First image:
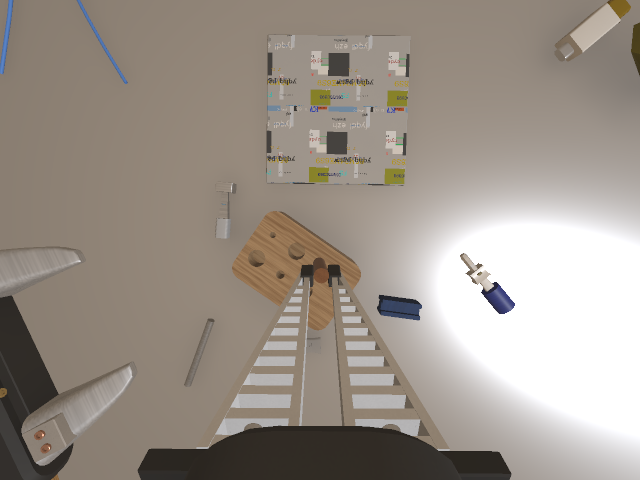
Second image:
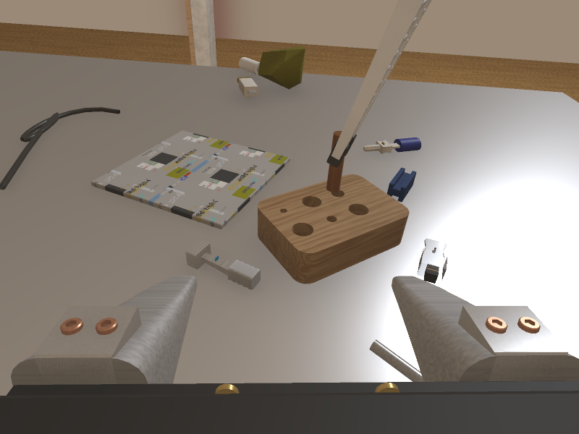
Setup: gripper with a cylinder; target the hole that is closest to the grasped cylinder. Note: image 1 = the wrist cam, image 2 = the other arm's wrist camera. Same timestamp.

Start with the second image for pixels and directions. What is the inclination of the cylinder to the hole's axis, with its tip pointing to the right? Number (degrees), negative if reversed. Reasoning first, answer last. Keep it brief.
Tip at (332,188)
30 mm back along its center line: (338,149)
If it were straight, that would be at (338,150)
The difference has a component of 0.3 px to the right
At about 1.51 px/mm, that's 0.3 / 1.51 = 0.2 mm
Its tail end leans asin(0.2 / 30) = 0° that way
Final answer: 0
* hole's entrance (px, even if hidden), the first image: (320,267)
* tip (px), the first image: (319,263)
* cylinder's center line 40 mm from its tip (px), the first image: (321,275)
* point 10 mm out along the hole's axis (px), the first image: (320,270)
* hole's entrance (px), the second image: (337,193)
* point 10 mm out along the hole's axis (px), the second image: (339,181)
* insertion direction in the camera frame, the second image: [-0.05, 0.81, 0.59]
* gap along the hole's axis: 3.0 mm
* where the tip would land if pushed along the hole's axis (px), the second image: (332,192)
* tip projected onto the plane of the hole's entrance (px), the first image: (319,262)
